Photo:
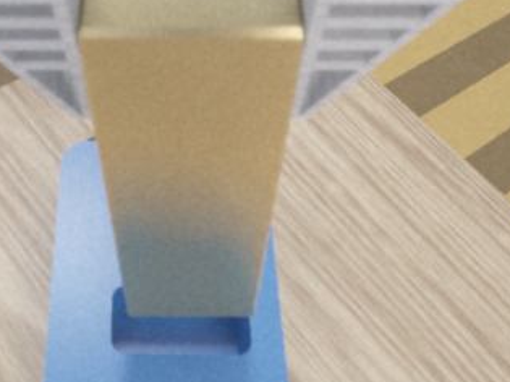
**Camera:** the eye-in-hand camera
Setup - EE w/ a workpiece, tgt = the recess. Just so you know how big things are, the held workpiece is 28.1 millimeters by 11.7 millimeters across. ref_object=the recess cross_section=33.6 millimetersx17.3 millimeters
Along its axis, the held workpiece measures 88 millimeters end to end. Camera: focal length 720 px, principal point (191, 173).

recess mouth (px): (181, 319)
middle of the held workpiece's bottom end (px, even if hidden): (191, 293)
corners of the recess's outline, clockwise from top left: (112, 284), (247, 288), (252, 355), (110, 353)
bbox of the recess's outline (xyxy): [110, 284, 252, 355]
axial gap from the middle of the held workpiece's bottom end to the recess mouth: 13.4 mm
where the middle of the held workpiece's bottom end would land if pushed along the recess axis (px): (183, 316)
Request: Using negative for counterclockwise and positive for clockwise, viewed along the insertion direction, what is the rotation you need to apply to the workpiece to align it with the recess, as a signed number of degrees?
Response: -1.8°
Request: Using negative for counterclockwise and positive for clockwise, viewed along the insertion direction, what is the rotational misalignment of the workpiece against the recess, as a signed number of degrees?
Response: +1.8°
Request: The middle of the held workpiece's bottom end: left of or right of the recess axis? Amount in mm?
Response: right, 0.2 mm
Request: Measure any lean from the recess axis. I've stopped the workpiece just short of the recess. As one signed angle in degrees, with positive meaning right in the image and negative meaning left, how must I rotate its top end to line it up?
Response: 7.5°
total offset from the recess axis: 1.0 mm
